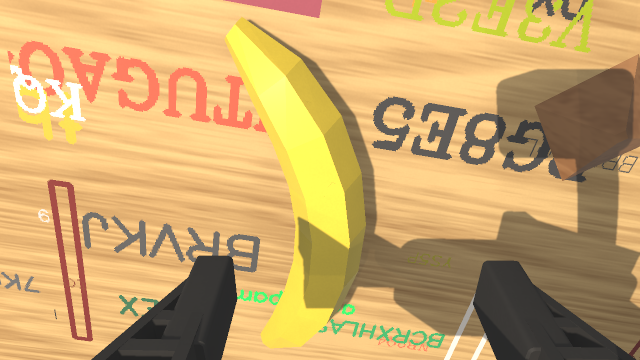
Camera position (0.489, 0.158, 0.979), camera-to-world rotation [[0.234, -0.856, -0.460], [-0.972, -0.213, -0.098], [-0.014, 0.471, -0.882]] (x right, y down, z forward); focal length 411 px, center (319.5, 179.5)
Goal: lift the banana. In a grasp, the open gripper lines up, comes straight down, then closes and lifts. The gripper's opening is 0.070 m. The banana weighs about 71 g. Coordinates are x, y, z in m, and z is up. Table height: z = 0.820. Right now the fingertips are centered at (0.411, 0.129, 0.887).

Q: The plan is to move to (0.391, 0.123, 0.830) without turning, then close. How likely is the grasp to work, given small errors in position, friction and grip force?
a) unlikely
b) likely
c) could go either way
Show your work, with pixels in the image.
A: Open fingertips: (270, 227) and (430, 230)
Their height above the table: 0.010 m
Way in: clear.
The fingers overlap it by 0.016 m from their tips.
Width at the pads: 0.030 m
Once gripped, the pads press on it head-on.
Weight: about 71 g
Center of mass: (311, 224), 0.008 m horizontally from the middle of where it's gripped
The pads can hold that.
Answer: b
